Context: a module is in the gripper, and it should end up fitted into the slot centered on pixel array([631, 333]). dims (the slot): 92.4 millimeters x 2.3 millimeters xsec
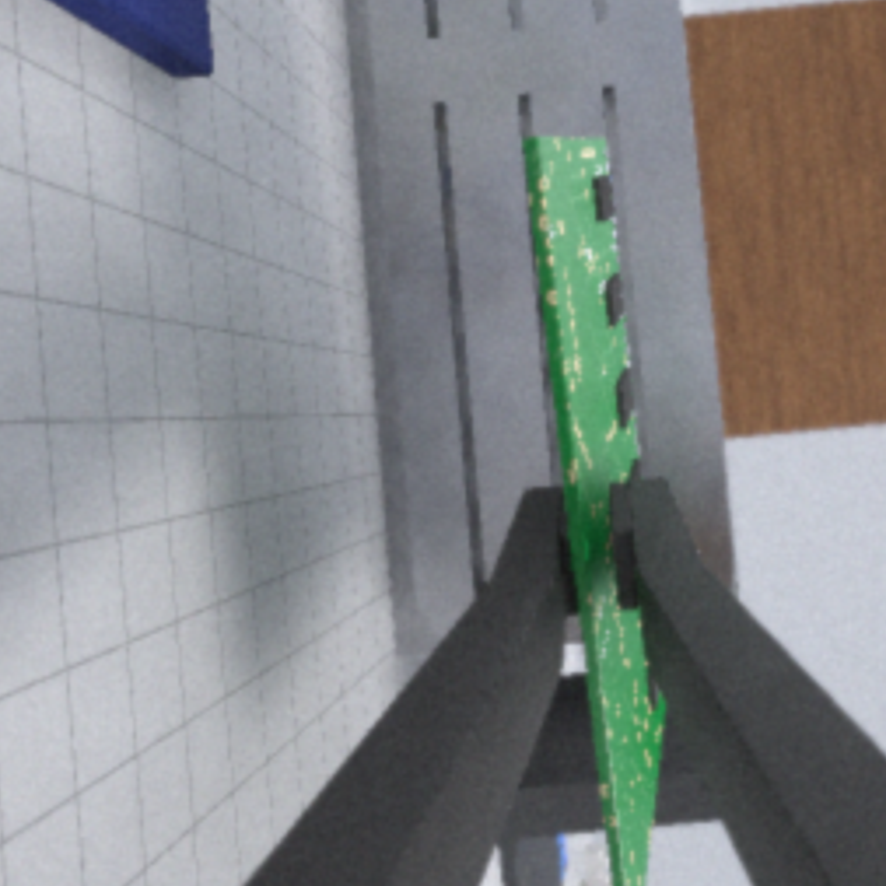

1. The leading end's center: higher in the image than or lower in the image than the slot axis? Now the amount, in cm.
lower, 1.9 cm
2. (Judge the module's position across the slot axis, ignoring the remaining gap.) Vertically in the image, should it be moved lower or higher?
Higher
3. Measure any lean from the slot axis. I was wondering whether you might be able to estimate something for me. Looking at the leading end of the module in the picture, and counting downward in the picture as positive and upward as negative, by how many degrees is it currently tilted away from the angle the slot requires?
-15.3°
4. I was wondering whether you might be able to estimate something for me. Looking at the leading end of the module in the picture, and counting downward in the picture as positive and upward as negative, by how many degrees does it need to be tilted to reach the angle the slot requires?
+15.3°
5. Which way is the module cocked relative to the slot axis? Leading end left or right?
right
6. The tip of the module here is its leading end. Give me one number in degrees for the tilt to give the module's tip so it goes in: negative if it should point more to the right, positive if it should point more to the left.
+2.8°
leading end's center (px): x=632, y=435
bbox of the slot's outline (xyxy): [602, 93, 660, 579]
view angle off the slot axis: 6.1 degrees
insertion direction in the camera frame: [0.02, 0.06, 1.00]
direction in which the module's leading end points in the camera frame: [0.07, -0.21, 0.98]
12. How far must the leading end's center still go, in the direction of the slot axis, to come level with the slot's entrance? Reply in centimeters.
Unclear when looking along the axis: about 1.2 to 3.3 cm. A look from the side would help.
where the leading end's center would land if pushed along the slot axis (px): x=637, y=436
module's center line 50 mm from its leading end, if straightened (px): x=617, y=431
